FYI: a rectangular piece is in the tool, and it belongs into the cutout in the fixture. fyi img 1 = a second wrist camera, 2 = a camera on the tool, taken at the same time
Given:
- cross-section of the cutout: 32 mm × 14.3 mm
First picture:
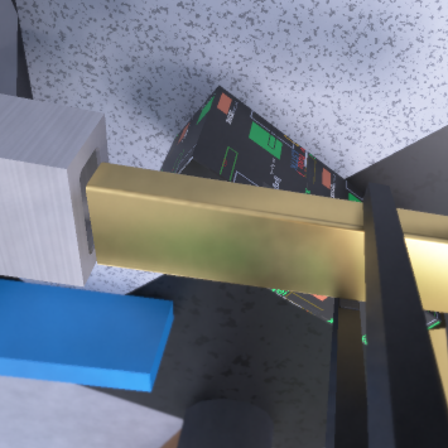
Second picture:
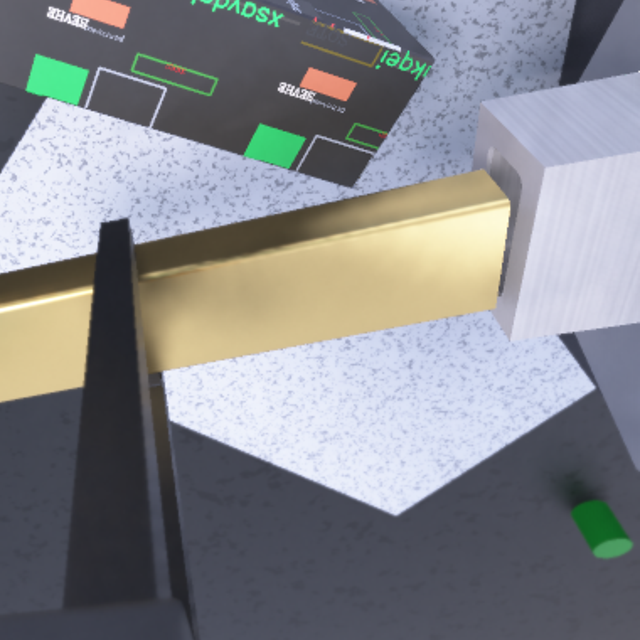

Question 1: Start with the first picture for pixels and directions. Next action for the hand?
Tilt the rectangular piece's back end 2° away from the camera, pivoting on its tip. Move the rectangular piece 3.5 mm up in the image and 4.0 mm away from the camera. Then slide it straight in.
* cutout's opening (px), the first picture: (94, 202)
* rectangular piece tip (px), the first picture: (100, 214)
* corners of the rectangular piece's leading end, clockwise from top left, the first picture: (103, 159), (113, 238), (97, 266), (85, 186)
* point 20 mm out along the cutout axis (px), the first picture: (160, 213)
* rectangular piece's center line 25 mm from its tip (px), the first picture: (184, 227)
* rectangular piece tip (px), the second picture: (488, 241)
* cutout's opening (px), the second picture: (495, 223)
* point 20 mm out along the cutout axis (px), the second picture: (403, 238)
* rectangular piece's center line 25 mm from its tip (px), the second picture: (372, 264)
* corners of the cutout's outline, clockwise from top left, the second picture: (490, 146), (521, 180), (500, 297), (474, 259)
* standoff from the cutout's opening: 3.7 mm
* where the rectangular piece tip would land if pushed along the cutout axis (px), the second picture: (506, 238)
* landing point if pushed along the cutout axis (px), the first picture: (87, 212)
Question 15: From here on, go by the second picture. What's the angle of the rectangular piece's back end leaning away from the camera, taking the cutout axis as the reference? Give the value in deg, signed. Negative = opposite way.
1
